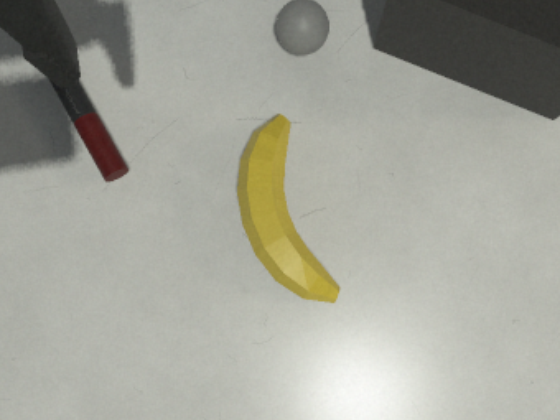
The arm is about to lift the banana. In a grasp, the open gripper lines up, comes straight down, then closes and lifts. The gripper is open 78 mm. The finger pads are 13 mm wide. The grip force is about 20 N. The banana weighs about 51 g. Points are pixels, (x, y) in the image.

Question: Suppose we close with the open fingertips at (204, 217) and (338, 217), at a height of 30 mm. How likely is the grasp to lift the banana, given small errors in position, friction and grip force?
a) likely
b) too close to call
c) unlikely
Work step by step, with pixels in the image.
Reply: Way in: clear.
Between the pads: nothing. They close 5 mm short of it.
Answer: c
